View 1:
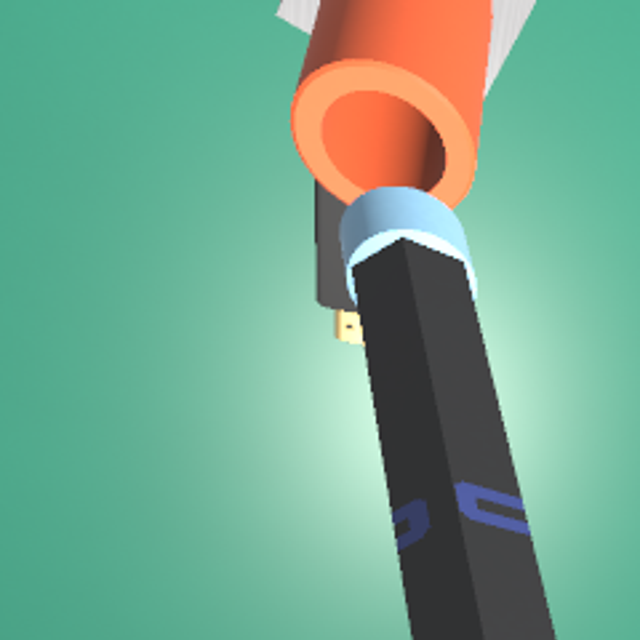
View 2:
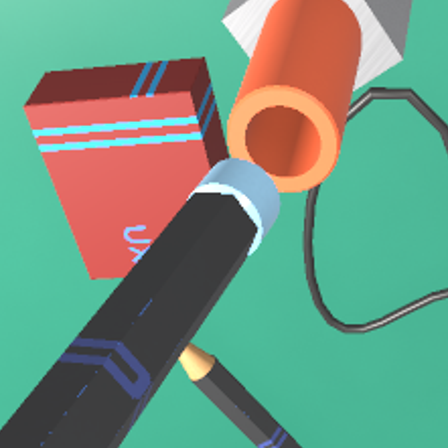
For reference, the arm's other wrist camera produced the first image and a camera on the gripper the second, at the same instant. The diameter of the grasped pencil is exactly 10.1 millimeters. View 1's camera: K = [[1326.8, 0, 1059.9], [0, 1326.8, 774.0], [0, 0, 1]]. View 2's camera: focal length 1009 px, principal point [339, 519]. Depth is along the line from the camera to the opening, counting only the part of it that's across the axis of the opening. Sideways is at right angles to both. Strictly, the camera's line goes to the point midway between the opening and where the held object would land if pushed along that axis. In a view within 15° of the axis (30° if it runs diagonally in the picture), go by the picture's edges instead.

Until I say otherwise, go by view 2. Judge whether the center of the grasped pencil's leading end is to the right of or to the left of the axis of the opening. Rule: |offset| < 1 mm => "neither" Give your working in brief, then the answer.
Leading end at [245, 192], opening at [282, 142]
Gap along the axis ≈ 14.6 mm
Pushed straight in, it lands at [263, 134]
Its miss has a component of 20.6 px to the left
Scale that way ≈ 7.37 px/mm
Offset = 20.6 / 7.37 = 2.8 mm
So: Left

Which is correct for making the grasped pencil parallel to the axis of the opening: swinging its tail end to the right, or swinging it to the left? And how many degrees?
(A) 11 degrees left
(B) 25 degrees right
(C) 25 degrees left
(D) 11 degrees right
D
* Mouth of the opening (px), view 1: [384, 146]
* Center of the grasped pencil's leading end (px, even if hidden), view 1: [402, 234]
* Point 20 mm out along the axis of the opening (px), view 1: [361, 267]
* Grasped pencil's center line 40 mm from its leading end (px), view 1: [464, 535]
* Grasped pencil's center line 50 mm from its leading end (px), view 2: [62, 439]
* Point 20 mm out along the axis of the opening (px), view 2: [258, 225]
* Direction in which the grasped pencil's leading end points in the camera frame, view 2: [0.29, -0.69, 0.67]
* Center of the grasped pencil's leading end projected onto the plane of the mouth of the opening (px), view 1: [416, 148]
